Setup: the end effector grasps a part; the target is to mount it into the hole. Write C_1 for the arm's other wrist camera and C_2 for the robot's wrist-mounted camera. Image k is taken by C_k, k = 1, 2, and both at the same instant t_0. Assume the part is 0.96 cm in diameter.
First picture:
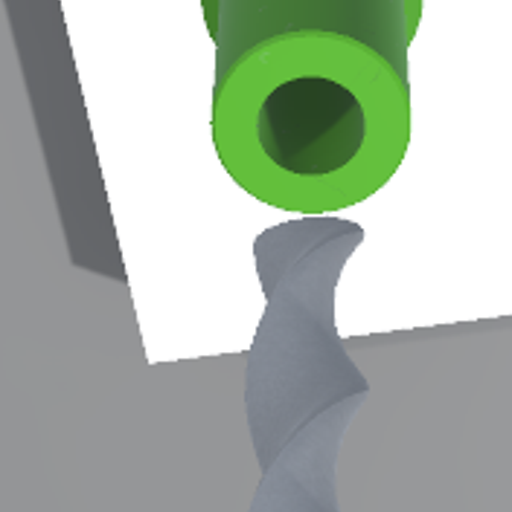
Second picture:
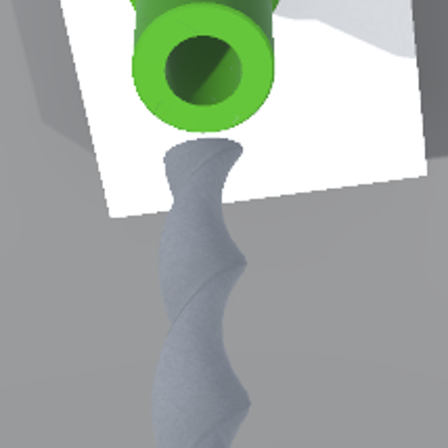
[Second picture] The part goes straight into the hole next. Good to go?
Yes. It's lined up and straight, so slide it straight in.
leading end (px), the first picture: [308, 239]
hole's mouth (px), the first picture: [311, 126]
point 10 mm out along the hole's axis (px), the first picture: [310, 179]
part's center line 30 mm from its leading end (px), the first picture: [307, 440]
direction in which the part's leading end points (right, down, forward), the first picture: [0.00, -0.63, 0.77]
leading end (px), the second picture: [203, 153]
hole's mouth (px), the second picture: [203, 71]
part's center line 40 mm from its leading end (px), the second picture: [201, 358]
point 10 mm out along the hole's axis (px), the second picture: [203, 109]
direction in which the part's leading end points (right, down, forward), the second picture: [0.00, -0.63, 0.77]
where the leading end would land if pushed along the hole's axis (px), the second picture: [204, 71]
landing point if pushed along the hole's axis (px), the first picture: [309, 126]
